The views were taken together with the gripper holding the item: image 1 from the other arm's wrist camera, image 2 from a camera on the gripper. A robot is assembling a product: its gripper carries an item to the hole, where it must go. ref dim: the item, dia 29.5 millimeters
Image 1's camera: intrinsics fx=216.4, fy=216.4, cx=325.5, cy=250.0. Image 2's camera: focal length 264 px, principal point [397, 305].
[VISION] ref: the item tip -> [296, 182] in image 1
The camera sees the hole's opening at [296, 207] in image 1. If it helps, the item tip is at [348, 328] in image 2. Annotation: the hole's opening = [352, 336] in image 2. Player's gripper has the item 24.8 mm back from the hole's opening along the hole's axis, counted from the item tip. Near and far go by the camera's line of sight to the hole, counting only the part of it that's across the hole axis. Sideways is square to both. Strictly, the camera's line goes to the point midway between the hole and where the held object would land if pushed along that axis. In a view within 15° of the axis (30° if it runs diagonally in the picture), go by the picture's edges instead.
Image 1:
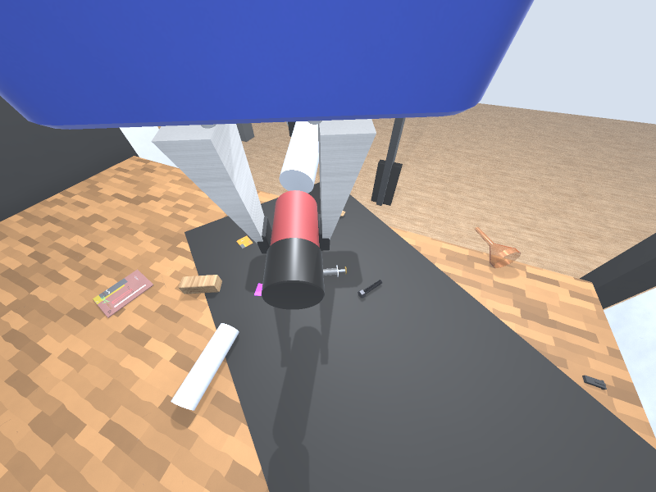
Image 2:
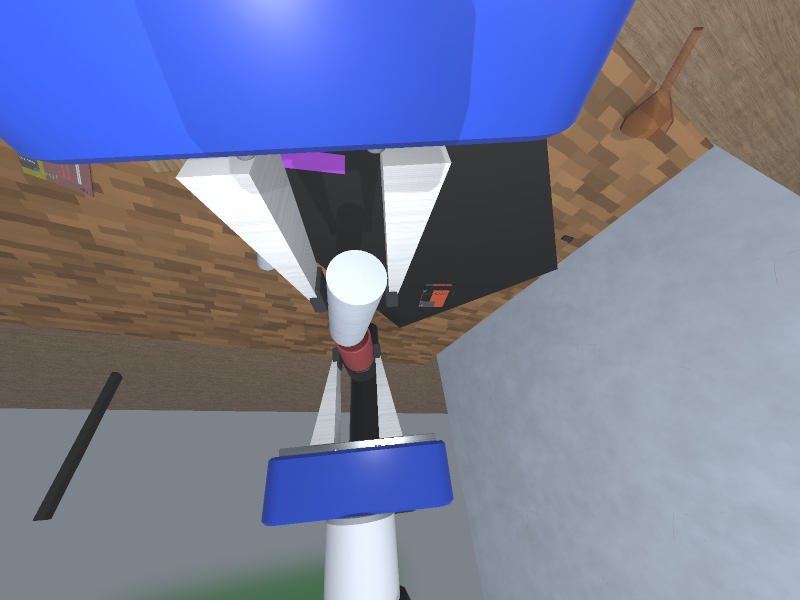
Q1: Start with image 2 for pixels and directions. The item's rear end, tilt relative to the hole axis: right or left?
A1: right
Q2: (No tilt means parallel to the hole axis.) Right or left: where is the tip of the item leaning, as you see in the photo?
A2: left
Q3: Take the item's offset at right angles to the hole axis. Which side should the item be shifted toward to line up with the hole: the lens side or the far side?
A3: the far side
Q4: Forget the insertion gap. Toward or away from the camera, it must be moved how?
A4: Away from the camera
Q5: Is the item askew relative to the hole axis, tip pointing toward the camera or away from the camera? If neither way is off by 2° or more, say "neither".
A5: away
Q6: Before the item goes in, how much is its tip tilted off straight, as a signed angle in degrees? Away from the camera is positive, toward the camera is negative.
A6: +17°
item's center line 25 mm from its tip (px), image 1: [302, 161]
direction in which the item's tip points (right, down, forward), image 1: [-0.14, 0.90, -0.41]
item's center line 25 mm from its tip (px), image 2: [349, 320]
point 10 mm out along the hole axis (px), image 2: [350, 331]
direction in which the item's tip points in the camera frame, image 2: [-0.22, 0.34, 0.92]
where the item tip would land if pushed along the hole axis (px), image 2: [352, 341]
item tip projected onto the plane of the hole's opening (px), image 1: [295, 201]
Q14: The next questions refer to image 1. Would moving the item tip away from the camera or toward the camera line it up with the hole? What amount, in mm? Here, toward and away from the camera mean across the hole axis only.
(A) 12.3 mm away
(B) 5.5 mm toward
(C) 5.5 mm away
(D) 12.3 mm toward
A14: C
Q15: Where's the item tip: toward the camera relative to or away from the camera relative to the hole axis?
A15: toward
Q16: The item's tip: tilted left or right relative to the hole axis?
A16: left
